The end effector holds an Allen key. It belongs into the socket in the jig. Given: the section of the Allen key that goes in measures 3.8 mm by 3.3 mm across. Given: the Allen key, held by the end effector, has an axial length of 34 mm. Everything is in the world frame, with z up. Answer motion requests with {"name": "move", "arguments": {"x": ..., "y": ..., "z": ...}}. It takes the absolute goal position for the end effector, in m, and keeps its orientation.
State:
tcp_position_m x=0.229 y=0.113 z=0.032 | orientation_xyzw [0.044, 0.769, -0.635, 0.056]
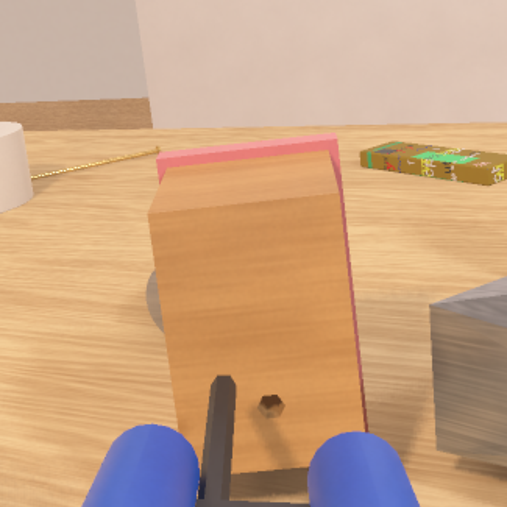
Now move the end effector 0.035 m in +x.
{"name": "move", "arguments": {"x": 0.264, "y": 0.113, "z": 0.032}}
